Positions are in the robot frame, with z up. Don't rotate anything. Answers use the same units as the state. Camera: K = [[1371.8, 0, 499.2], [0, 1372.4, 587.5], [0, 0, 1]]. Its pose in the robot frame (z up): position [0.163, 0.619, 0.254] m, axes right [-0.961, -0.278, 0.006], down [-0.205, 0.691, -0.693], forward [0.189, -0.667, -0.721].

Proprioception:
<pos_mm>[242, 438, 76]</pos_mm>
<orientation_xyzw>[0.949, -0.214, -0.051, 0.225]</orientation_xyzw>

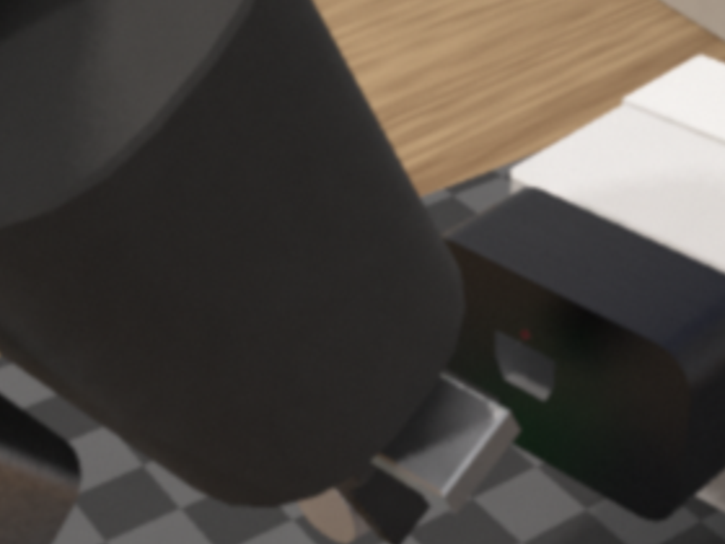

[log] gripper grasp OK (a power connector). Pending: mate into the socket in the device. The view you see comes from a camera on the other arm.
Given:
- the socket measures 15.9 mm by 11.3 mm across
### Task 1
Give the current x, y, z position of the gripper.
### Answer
[242, 438, 76]
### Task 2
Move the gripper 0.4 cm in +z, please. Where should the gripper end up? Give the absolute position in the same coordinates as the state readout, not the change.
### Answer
[242, 438, 80]
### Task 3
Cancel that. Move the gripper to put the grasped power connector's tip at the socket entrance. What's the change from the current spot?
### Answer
[-7, -15, 0]
